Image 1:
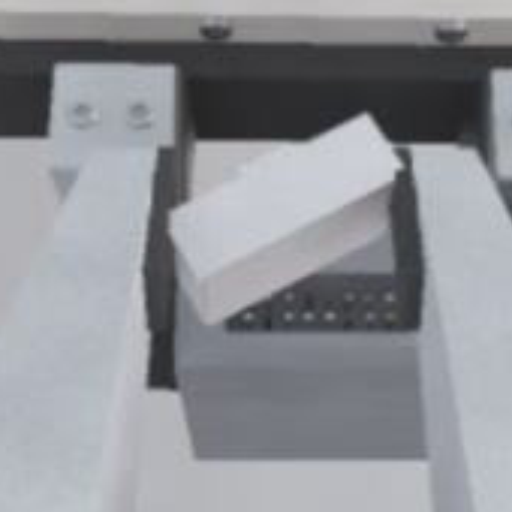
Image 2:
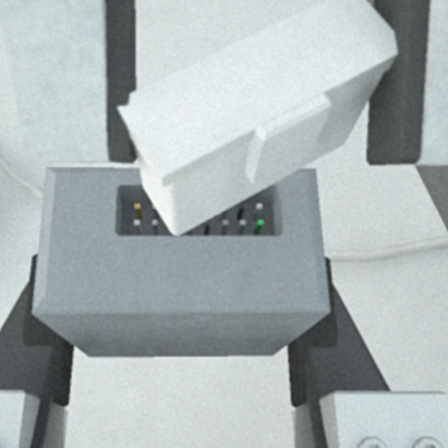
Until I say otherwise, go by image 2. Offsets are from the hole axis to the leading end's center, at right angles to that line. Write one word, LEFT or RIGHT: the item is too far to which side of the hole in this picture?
RIGHT

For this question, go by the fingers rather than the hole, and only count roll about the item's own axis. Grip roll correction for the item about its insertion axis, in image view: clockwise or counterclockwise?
clockwise

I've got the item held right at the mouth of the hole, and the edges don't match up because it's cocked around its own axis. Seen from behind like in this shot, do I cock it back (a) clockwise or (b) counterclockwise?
a

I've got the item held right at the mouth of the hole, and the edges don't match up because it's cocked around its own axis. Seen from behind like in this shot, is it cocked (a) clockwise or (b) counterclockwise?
b
